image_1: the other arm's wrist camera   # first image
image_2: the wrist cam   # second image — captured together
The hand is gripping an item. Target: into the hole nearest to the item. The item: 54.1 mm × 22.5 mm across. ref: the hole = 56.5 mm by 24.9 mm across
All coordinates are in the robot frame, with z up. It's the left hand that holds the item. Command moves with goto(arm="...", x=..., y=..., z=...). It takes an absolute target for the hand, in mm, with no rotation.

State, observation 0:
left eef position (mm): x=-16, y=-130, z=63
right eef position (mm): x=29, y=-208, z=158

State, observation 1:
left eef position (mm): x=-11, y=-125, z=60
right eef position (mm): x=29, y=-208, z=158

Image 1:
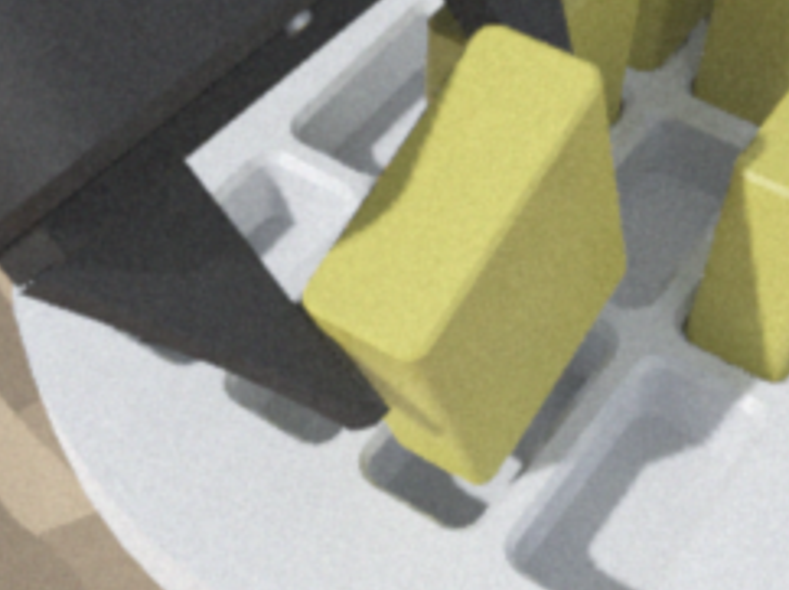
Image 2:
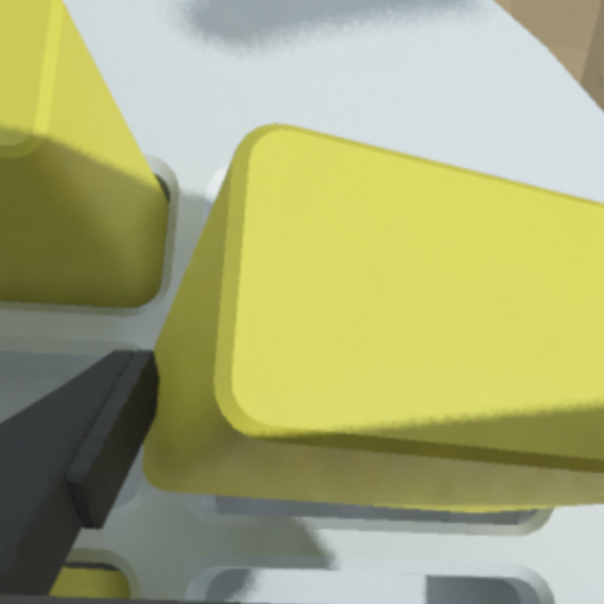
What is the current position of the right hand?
x=29, y=-208, z=158
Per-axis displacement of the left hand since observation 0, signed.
x=5, y=5, z=-3
